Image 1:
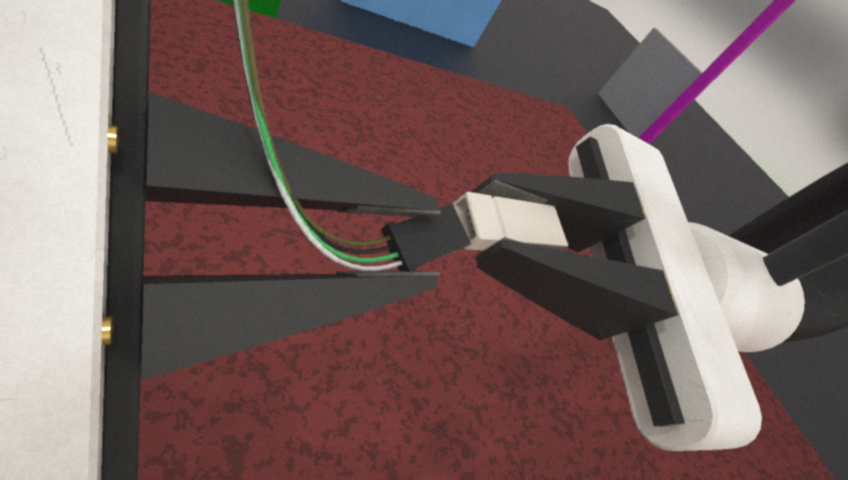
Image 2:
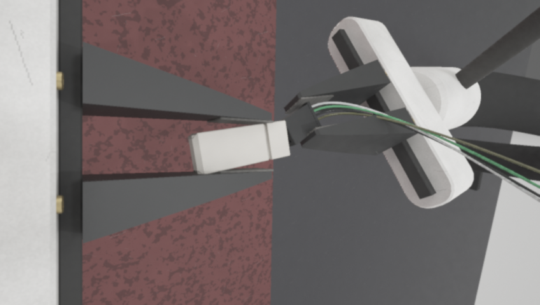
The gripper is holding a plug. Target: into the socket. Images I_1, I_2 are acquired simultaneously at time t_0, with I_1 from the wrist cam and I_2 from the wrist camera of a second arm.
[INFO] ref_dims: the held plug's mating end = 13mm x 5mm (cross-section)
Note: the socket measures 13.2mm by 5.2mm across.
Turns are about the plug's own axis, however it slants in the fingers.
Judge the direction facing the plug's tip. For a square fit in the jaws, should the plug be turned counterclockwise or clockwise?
counterclockwise

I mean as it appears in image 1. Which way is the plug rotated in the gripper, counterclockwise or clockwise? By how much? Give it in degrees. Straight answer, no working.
counterclockwise, 16°

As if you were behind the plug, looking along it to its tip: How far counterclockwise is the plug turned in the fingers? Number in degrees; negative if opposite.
16
